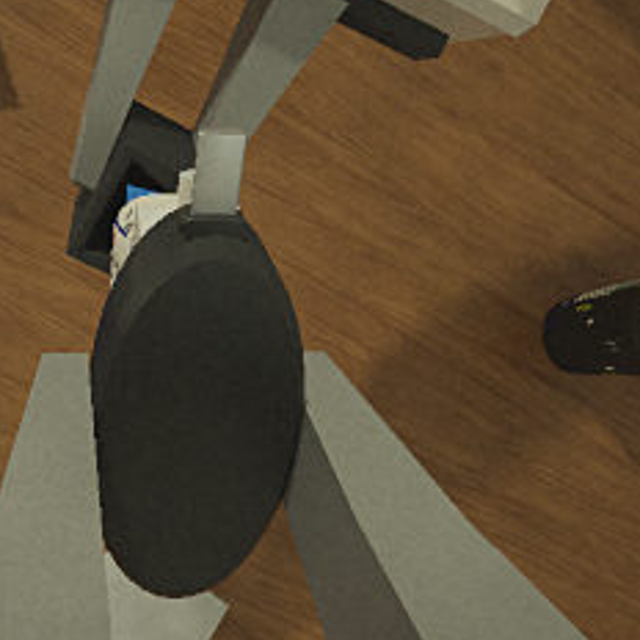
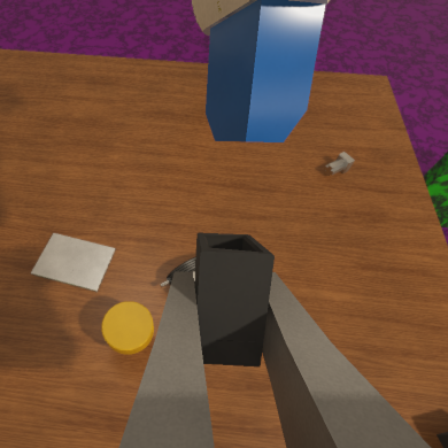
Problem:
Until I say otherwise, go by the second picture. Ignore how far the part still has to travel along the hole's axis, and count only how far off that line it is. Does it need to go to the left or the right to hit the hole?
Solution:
left
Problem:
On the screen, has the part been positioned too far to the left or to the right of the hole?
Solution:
It has been positioned too far to the right.
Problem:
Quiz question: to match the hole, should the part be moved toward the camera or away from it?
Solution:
Away from it
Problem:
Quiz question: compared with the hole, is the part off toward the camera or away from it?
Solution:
Toward it
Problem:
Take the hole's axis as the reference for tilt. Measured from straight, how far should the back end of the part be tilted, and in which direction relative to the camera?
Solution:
7°, away from the camera
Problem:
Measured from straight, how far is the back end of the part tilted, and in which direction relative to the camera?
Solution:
7°, toward the camera
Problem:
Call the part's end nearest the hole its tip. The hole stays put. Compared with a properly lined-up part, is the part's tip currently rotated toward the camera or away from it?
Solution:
The tip is rotated 7° away from the camera.
